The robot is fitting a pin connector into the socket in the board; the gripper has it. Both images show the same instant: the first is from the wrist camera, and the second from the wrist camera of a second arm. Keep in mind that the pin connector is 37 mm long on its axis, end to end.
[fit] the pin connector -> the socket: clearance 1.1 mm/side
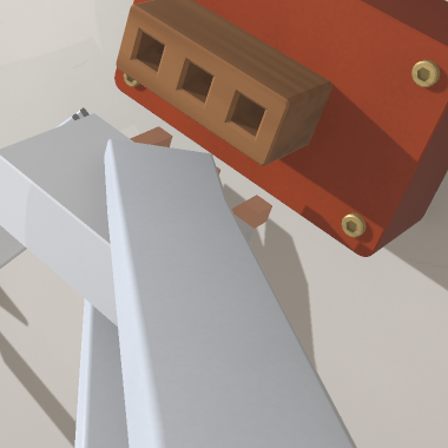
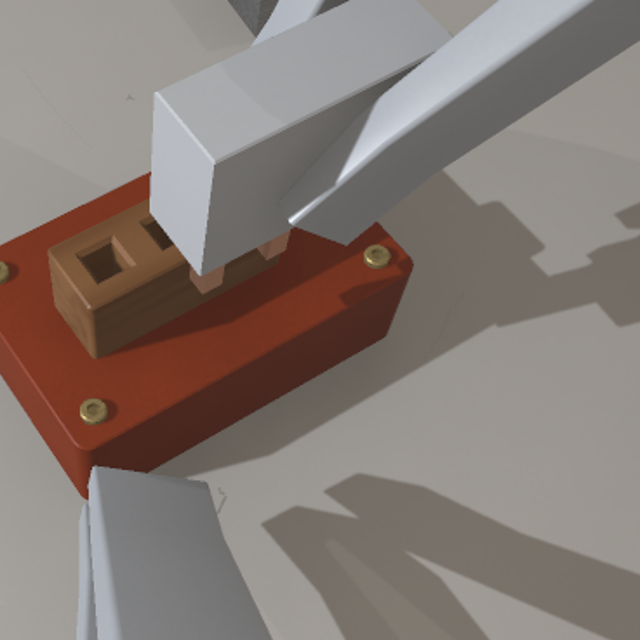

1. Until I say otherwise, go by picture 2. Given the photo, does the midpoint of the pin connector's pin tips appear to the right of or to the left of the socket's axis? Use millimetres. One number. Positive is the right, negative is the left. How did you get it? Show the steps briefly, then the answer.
Leading end at [269, 247], socket at [169, 227]
Gap along the axis ≈ 1.8 mm
Pushed straight in, it lands at [268, 254]
Its miss has a component of 101.0 px to the right
Scale that way ≈ 6.31 px/mm
Offset = 101.0 / 6.31 = 16.0 mm
Answer: 16.0
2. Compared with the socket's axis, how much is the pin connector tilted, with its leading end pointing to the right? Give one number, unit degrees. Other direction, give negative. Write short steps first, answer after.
Leading end at [269, 247]
30 mm back along its center line: [300, 107]
If it were straight, that would be at [295, 101]
The difference has a component of 5.6 px to the right
At about 7.78 px/mm, that's 5.6 / 7.78 = 0.7 mm
Its back end leans asin(0.7 / 30) = 1° that way, so its leading end points to the left
Answer: -1
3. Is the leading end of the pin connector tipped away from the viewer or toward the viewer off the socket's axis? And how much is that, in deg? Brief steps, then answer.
If it were straight, the pin connector would be seen about 39° from end-on
It's seen about 37° from end-on
Its back end leans 39 - 37 = 2° toward the viewer, so its leading end points away from the viewer
Answer: away, 2°
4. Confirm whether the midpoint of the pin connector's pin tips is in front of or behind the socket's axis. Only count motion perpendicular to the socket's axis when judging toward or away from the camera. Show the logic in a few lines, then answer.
Picture 2: leading end at [269, 247], socket at [169, 227]
Picture 1: leading end at [211, 172], socket at [194, 83]
Let g be the gap along the axis, d the offset away from picture 2's camera, and s the offset to the right in picture 2
s ≈ 16.0 mm
In picture 2 it looks -2.6 mm out along the axis: 0.63 g + 0.77 d - 0.06 s = -2.6
In picture 1 it looks 2.4 mm out along the axis: 0.65 g - 0.75 d - 0.09 s = 2.4
Solving: g = 1.8 mm, d = -3.6 mm
Answer: in front
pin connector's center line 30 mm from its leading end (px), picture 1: [96, 230]
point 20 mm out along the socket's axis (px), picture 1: [120, 108]
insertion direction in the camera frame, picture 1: [0.66, -0.28, 0.70]
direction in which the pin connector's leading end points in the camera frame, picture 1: [0.67, -0.31, 0.68]
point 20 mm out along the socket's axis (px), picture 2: [172, 136]
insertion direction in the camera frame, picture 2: [0.01, 0.43, 0.90]
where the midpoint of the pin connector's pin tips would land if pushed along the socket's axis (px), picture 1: [216, 169]
